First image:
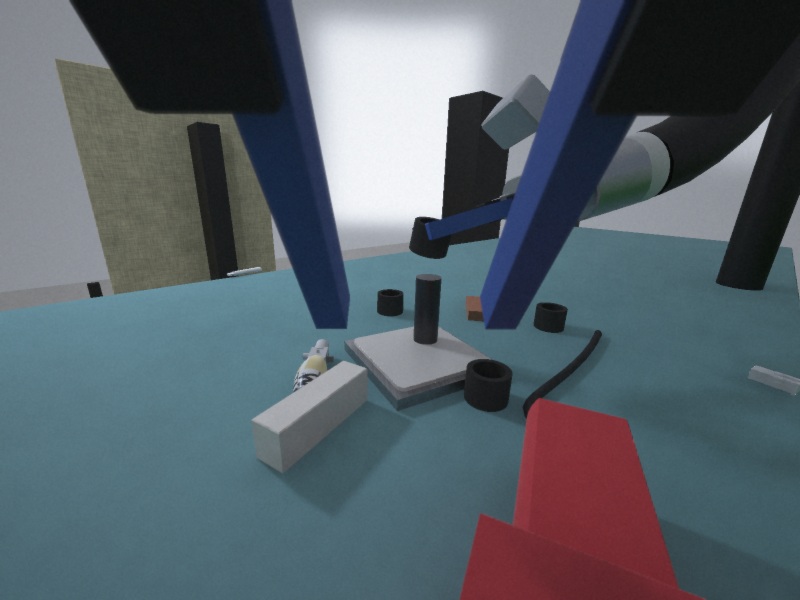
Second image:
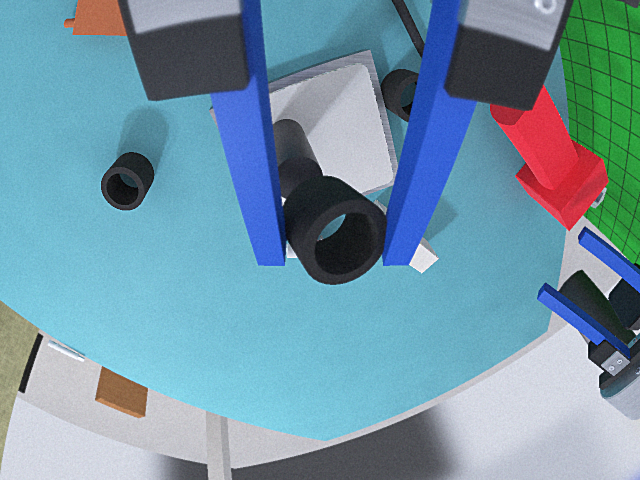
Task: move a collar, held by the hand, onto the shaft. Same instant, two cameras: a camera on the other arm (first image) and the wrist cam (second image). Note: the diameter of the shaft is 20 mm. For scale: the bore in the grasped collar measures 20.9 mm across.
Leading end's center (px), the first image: [427, 251]
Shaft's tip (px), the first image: [428, 277]
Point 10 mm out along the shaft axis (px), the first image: [429, 264]
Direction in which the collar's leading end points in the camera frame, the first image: [-0.19, 0.86, 0.48]
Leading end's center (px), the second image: [319, 214]
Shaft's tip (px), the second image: [298, 179]
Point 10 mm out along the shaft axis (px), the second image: [301, 191]
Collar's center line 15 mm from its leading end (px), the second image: [338, 234]
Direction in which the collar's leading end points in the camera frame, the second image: [-0.38, -0.48, 0.79]
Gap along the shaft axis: 21.1 mm
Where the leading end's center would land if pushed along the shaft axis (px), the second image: [309, 185]
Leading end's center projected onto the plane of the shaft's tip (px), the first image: [426, 278]
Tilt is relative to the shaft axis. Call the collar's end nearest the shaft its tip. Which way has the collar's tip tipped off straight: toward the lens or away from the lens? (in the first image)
Away from the lens, by 9°.
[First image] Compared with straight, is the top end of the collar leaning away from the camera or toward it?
Toward
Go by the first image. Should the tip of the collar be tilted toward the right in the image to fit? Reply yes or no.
yes
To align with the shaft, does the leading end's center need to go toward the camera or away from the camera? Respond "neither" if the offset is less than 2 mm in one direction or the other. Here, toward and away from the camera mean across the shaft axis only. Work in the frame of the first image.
Away
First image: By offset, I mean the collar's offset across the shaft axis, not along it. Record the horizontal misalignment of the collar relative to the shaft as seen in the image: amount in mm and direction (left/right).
1.9 mm left
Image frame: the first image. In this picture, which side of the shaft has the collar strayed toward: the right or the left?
It has strayed toward the left.
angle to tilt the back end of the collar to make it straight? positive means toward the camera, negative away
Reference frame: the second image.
-4°
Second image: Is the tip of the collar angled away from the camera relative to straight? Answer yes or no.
yes
